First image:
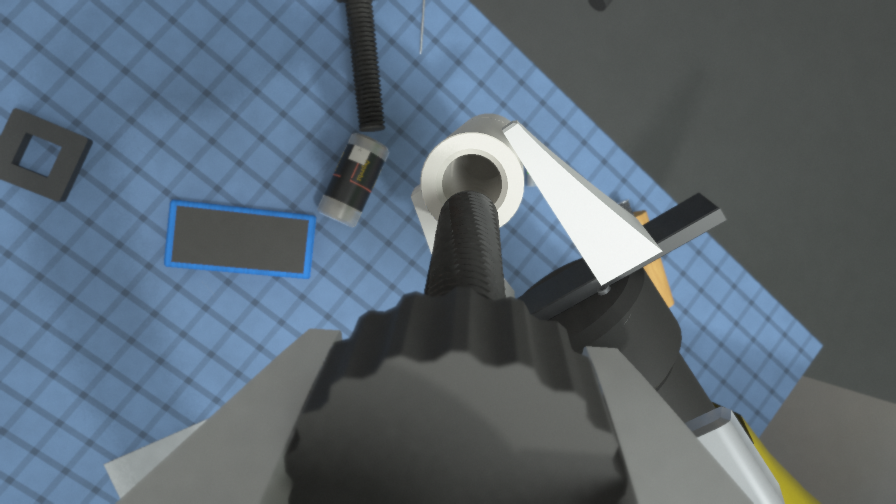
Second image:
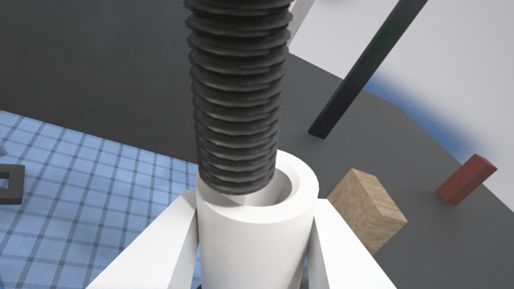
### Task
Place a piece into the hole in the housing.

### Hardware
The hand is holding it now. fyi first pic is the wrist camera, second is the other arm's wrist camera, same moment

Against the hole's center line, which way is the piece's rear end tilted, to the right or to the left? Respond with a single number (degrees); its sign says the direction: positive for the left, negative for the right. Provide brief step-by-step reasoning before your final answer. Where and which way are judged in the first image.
Tip at x=469, y=217
50 mm back along its center line: x=464, y=285
If it were straight, that would be at x=451, y=266
The difference has a component of 13.9 px to the right
At about 4.01 px/mm, that's 13.9 / 4.01 = 3.5 mm
Its rear end leans asin(3.5 / 50) = 4° that way, so its tip points to the left
Answer: -4
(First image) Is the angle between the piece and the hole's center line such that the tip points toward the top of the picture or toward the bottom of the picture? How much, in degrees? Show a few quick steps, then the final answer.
Tip at x=469, y=217
50 mm back along its center line: x=464, y=285
If it were straight, that would be at x=451, y=266
The difference has a component of 18.8 px toward the bottom of the picture
At about 3.79 px/mm, that's 18.8 / 3.79 = 5.0 mm
Its rear end leans asin(5.0 / 50) = 6° that way, so its tip points toward the top of the picture
Answer: Up, 6°
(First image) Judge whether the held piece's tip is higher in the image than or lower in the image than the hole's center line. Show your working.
Tip at x=469, y=217, hole at x=471, y=185
Gap along the axis ≈ 8.1 mm
Pushed straight in, it lands at x=471, y=212
Its miss has a component of 26.7 px toward the bottom of the picture
Scale that way ≈ 2.86 px/mm
Offset = 26.7 / 2.86 = 9.3 mm
Answer: Lower
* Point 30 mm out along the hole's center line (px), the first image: x=462, y=204
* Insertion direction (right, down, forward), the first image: [0.13, -0.30, 0.95]
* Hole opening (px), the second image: x=257, y=177
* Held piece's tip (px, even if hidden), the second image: x=237, y=169
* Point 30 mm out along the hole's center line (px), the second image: x=264, y=78
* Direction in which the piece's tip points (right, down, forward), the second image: [-0.05, 0.79, 0.61]
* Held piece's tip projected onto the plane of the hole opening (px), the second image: x=236, y=193
